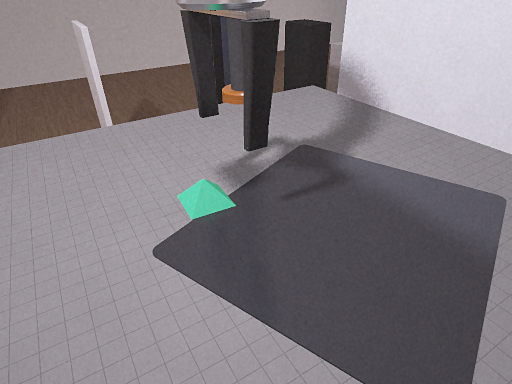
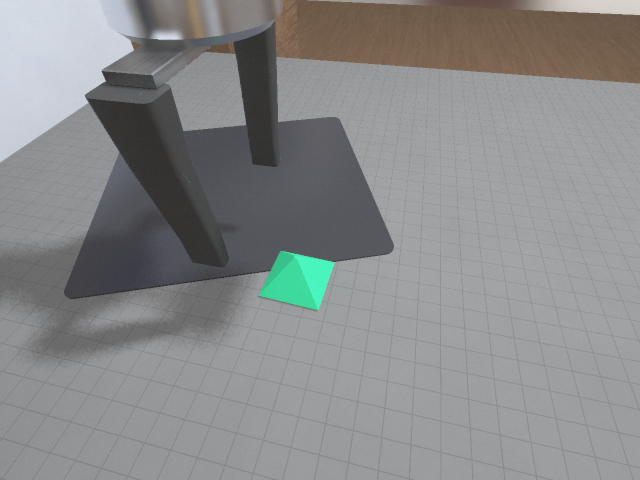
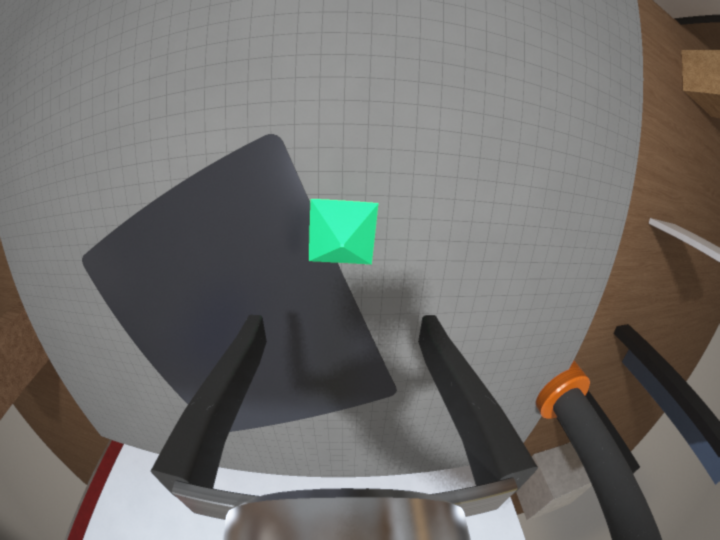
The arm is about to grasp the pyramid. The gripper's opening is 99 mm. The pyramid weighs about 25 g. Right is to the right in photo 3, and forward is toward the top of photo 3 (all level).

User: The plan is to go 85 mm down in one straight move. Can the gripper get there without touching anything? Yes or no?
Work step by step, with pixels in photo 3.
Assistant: Path of the gripper's tip: (342, 331) to (342, 271)
Height above the table: 79 mm to -6 mm
After 81 mm, a finger hits the table at (401, 263).
Answer: No
